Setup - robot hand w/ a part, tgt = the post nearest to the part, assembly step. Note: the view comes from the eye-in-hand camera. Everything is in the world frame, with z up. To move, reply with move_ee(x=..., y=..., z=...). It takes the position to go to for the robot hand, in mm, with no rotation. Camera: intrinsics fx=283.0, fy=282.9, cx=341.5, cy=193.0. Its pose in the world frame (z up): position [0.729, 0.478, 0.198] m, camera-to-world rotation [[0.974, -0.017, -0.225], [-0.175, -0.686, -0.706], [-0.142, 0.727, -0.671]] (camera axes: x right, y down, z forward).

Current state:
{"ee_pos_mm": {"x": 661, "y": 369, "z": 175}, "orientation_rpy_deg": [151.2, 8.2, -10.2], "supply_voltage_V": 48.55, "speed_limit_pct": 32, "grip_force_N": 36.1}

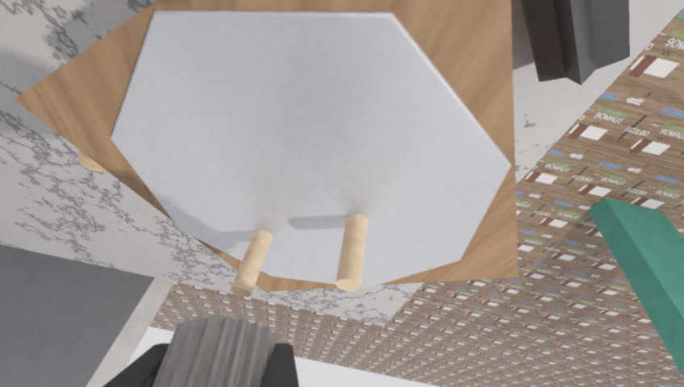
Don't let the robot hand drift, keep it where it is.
move_ee(x=661, y=369, z=175)

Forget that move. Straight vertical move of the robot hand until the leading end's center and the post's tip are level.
move_ee(x=661, y=369, z=158)
